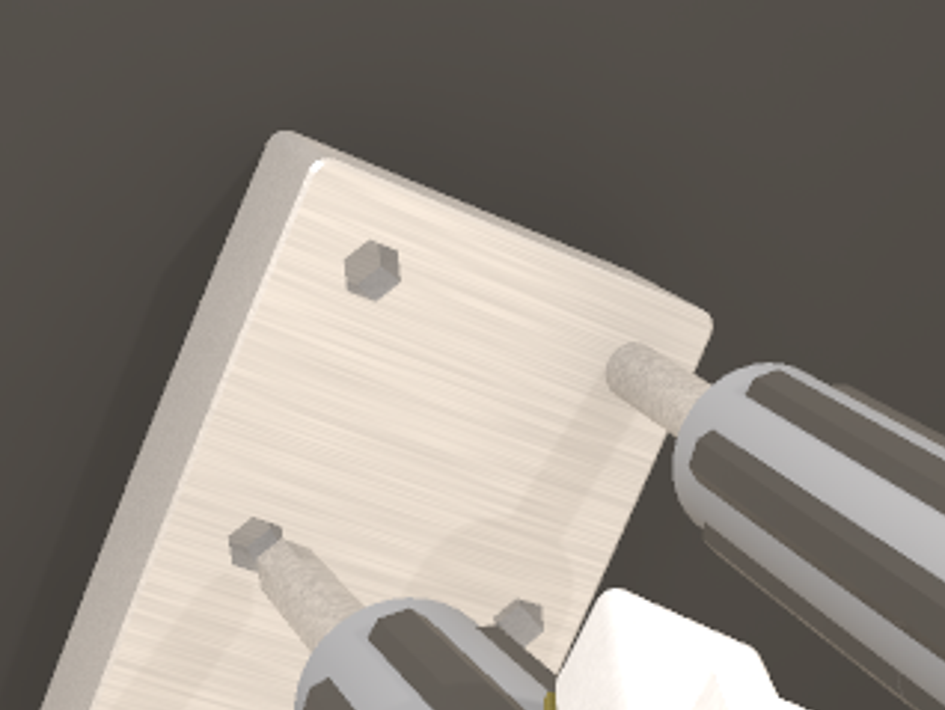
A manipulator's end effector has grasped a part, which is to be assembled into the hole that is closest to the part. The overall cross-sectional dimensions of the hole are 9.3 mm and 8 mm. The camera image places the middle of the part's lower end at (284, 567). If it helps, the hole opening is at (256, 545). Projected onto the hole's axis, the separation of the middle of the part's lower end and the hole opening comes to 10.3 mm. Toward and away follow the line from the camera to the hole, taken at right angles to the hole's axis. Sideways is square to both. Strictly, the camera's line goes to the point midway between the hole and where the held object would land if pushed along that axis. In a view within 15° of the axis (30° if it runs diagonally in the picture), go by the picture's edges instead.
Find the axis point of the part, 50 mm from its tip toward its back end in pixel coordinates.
(396, 696)
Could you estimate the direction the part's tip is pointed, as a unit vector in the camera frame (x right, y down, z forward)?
[-0.41, -0.08, 0.91]
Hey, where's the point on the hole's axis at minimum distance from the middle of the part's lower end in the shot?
(271, 572)
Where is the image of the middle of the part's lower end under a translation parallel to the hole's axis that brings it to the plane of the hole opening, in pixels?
(269, 540)
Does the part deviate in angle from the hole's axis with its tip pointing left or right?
left
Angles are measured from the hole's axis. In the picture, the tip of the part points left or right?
left
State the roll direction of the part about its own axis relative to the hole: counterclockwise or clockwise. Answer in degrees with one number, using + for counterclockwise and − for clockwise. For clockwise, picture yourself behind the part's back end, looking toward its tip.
-3
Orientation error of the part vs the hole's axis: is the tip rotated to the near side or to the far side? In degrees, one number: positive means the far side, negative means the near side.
4
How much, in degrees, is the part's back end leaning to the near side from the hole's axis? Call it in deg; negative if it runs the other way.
4
